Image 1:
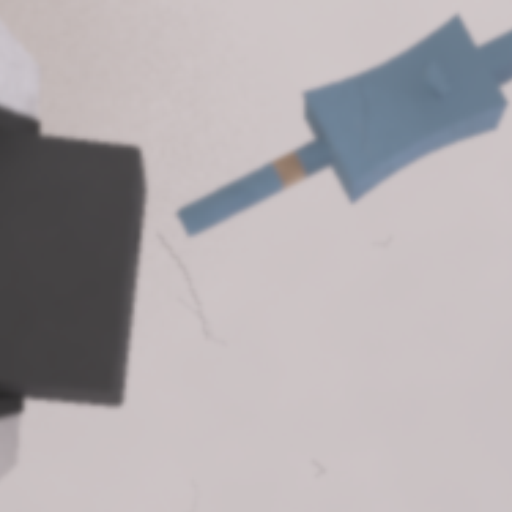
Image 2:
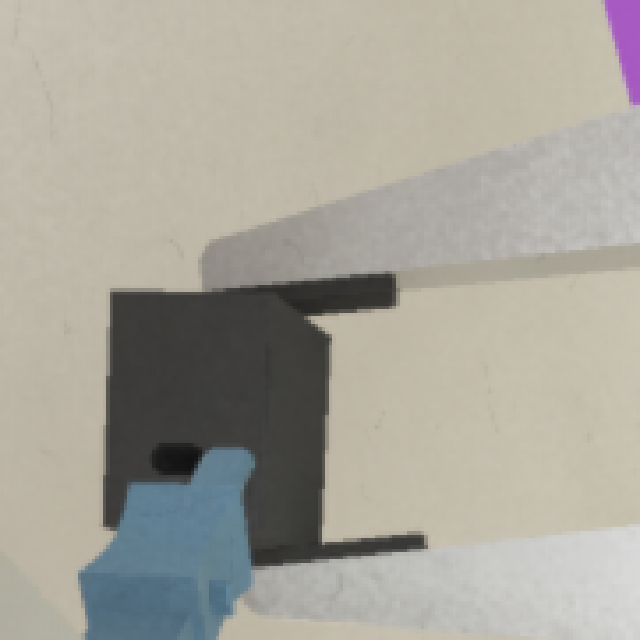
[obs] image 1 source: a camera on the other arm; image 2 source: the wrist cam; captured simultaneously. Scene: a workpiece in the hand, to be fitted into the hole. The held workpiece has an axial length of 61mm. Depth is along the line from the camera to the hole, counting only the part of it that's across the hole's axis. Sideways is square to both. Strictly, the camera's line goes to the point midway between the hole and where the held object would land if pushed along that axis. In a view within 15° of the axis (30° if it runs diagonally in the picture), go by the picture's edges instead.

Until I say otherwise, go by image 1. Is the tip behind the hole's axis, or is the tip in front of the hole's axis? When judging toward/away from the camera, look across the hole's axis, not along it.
In front

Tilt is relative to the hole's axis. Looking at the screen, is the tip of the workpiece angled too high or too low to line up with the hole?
Too low

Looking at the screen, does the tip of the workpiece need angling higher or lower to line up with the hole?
Higher

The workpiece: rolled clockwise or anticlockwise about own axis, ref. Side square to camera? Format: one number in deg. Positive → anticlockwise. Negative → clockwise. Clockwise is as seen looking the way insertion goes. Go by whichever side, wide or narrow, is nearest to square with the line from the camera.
-12
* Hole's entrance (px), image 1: (137, 238)
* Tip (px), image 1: (182, 225)
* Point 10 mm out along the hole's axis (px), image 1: (266, 252)
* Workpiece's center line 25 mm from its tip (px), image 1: (473, 75)
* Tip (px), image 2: (230, 458)
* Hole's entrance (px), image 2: (177, 458)
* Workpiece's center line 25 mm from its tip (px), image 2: (147, 623)
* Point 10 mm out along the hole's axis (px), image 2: (127, 438)
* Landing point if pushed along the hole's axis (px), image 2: (245, 465)
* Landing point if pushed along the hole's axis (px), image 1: (135, 219)

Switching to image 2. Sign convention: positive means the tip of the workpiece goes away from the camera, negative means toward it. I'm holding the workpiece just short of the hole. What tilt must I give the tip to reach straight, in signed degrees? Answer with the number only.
-18

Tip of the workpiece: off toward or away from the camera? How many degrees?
Away, 18°
